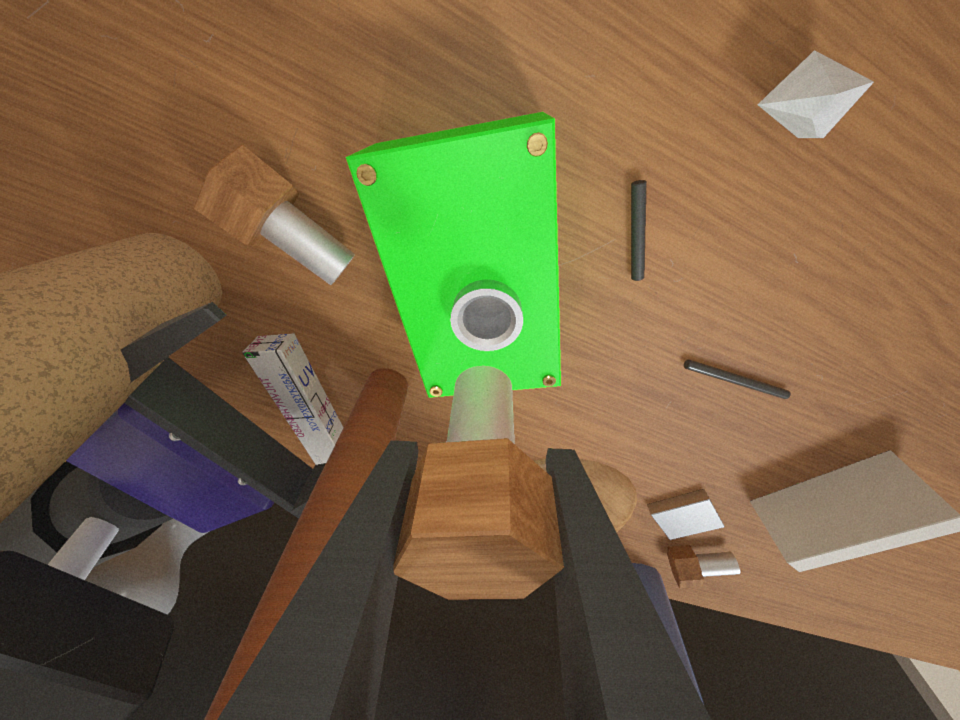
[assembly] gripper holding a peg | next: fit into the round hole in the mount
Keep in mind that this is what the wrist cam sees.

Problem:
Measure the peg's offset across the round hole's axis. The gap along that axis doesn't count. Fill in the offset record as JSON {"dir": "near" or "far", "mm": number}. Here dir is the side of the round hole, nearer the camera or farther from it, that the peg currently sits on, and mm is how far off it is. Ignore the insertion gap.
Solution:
{"dir": "far", "mm": 1}
